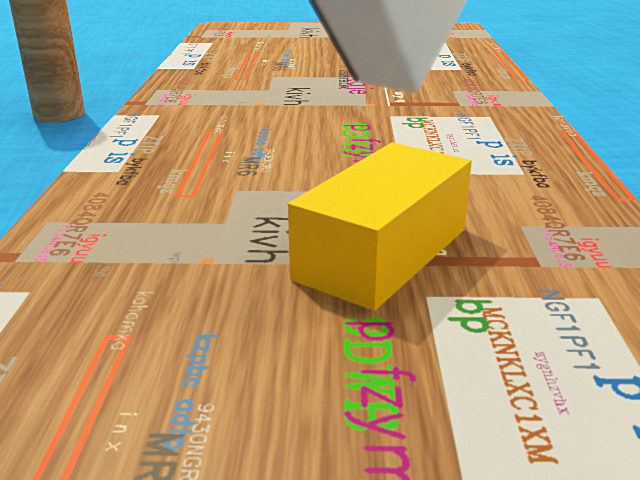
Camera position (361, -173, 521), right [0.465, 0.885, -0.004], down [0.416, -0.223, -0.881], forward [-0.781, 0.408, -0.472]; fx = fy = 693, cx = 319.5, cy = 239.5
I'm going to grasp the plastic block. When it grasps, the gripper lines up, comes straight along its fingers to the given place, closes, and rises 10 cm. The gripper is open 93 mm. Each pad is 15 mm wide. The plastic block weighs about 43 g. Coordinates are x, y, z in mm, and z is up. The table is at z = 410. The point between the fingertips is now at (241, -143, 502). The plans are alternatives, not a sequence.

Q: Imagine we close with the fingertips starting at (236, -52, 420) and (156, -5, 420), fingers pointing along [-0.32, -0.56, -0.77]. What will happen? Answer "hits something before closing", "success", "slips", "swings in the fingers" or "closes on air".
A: slips

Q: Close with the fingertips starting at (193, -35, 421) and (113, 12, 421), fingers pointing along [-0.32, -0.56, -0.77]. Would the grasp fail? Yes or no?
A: Yes

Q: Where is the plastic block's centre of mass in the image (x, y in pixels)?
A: (384, 217)
